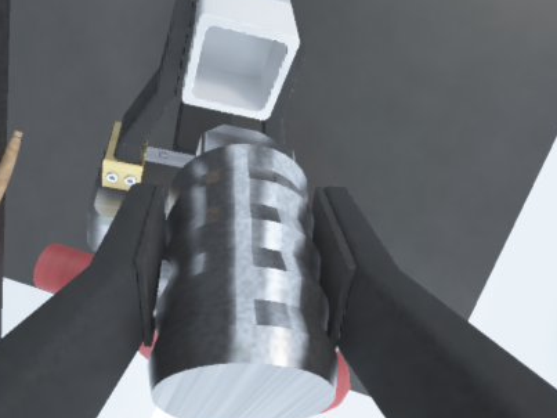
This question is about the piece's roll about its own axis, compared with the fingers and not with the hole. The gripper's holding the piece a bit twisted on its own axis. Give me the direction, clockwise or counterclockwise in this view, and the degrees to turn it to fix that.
Counterclockwise, 13°
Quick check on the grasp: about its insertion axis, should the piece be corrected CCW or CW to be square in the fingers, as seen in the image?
CCW
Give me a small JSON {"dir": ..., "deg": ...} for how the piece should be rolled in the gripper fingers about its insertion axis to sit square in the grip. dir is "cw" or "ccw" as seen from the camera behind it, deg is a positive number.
{"dir": "ccw", "deg": 13}
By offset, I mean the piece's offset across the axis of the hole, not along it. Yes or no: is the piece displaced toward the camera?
No
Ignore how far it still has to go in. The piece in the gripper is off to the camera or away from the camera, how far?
Away from the camera, 0.8 mm.
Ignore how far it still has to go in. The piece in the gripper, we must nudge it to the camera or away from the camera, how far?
To the camera, 0.8 mm.
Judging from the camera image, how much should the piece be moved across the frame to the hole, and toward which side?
0.9 mm toward the right
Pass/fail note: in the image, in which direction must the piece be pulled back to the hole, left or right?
Right
